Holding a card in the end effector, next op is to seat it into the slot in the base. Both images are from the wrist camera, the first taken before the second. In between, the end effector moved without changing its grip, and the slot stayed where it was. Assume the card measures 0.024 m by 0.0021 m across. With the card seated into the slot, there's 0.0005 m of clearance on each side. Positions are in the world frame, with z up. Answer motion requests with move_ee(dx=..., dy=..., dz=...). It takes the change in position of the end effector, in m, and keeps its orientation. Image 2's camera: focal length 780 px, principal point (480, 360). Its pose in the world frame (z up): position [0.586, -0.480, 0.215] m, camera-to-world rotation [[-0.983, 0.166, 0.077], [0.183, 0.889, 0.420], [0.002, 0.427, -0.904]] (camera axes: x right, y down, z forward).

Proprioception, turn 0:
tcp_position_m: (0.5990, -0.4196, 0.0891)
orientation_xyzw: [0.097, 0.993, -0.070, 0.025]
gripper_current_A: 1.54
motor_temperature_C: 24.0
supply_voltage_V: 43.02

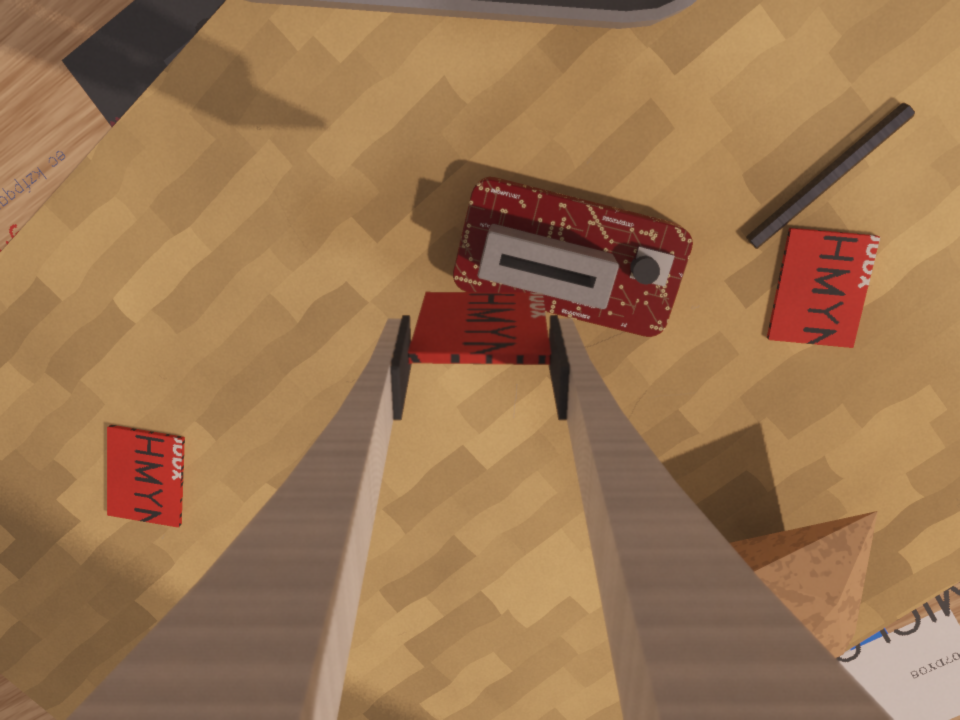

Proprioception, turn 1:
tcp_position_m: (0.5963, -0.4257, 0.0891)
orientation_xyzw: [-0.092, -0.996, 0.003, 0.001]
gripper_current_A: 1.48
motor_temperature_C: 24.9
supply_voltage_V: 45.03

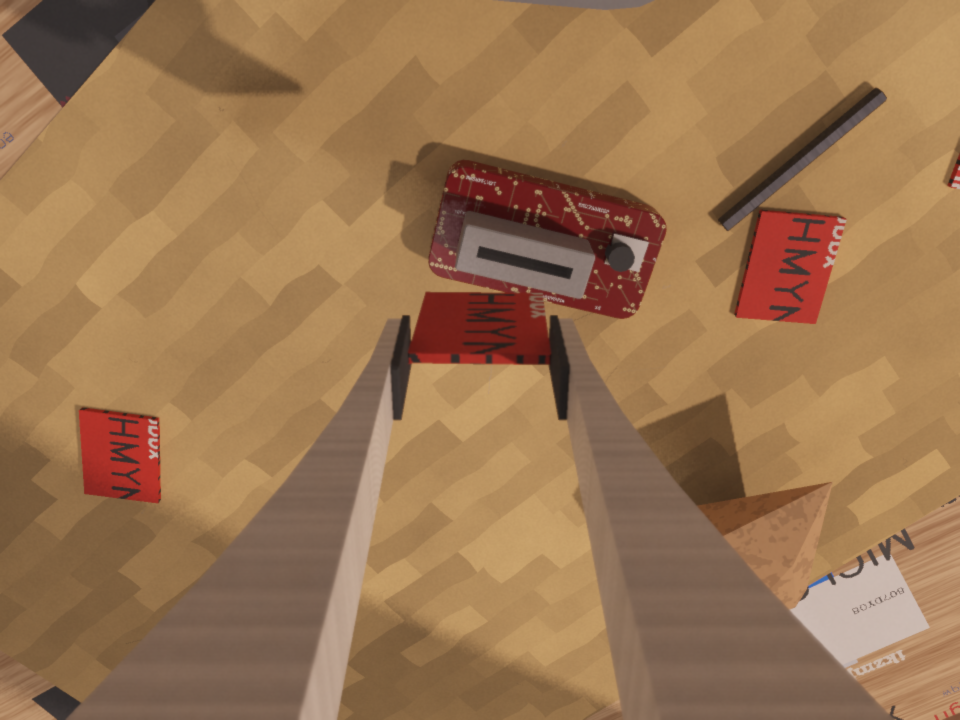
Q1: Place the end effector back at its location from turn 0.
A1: move_ee(dx=0.0027, dy=0.0061, dz=0.0000)

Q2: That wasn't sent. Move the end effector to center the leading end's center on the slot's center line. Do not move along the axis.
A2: move_ee(dx=-0.0095, dy=0.0080, dz=0.0000)

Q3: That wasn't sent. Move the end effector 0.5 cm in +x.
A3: move_ee(dx=0.0050, dy=0.0000, dz=0.0000)
